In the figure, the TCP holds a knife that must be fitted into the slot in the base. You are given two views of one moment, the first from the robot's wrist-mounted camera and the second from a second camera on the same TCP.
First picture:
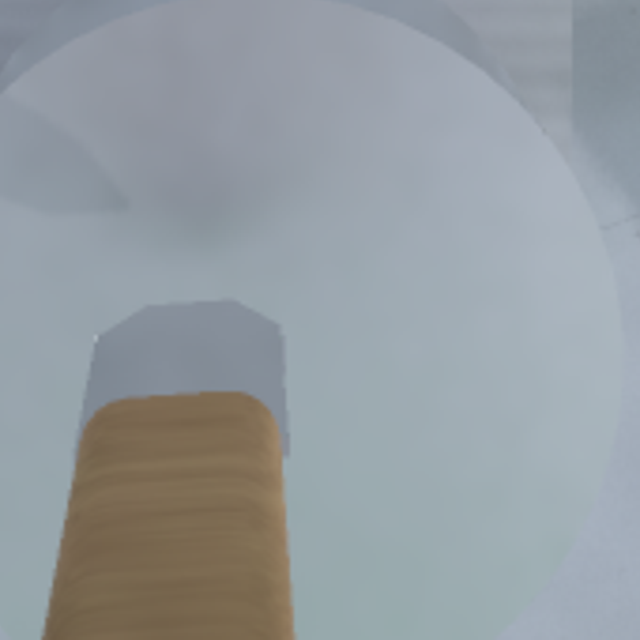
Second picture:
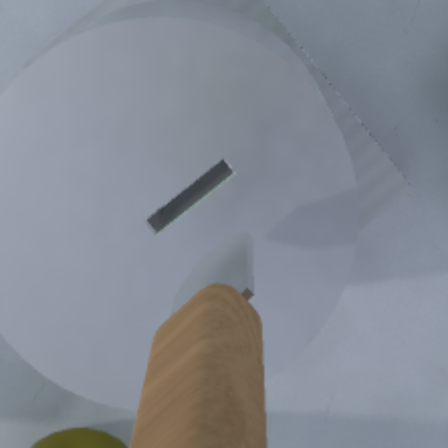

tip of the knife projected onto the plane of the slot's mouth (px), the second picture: (216, 232)
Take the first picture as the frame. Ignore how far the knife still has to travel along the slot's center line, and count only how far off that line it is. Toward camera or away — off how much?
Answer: 11 mm toward the camera.
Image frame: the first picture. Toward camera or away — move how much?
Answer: 11 mm away from the camera.
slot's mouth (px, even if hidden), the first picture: (189, 354)
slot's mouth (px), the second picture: (190, 197)
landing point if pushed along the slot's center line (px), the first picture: (193, 273)
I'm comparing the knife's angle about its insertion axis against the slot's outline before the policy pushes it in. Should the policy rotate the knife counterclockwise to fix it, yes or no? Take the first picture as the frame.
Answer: No.
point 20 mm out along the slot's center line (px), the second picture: (183, 234)
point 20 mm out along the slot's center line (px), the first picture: (182, 444)
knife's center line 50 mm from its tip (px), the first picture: (174, 589)
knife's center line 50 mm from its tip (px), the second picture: (201, 402)
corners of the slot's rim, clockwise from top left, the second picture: (146, 221), (223, 159), (233, 173), (157, 234)
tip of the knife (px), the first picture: (190, 306)
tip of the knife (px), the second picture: (214, 249)
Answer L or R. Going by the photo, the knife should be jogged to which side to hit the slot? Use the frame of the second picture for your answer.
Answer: L
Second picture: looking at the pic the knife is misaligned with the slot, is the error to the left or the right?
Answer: to the right
